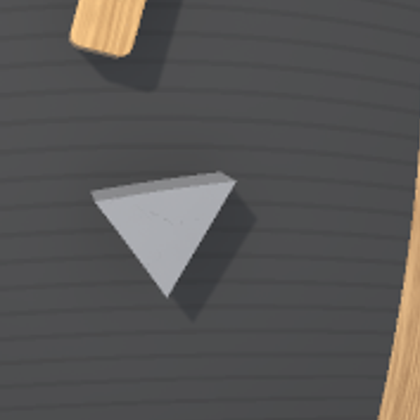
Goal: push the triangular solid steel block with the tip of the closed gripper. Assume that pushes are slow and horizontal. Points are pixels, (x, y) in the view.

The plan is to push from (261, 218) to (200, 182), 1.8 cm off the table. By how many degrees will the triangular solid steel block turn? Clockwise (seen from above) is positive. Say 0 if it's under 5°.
-28
